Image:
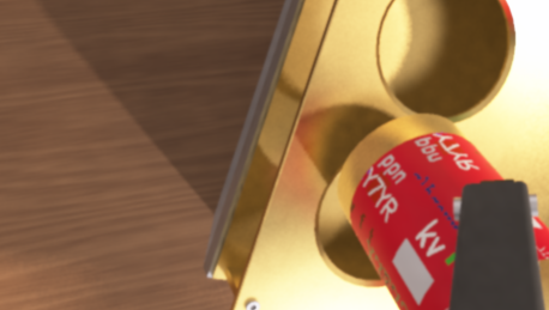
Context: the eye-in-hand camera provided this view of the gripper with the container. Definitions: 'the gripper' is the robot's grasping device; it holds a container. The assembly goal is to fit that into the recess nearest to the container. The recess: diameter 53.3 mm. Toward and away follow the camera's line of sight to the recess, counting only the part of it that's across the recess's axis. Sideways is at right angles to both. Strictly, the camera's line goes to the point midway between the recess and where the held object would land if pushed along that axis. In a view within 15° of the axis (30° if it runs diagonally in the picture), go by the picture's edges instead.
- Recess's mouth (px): (392, 214)
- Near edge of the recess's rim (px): (340, 175)
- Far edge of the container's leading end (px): (437, 195)
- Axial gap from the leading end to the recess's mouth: 9 mm
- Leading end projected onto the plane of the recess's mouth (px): (392, 162)
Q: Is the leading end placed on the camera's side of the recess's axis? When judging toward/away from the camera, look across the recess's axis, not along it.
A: Yes
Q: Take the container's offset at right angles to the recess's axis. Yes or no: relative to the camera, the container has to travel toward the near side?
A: No
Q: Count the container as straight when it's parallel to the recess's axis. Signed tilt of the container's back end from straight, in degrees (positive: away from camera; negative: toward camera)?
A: +13°
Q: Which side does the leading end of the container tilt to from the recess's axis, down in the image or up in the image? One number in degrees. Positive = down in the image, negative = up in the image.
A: -12
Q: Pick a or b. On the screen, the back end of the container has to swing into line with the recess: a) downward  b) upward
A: b
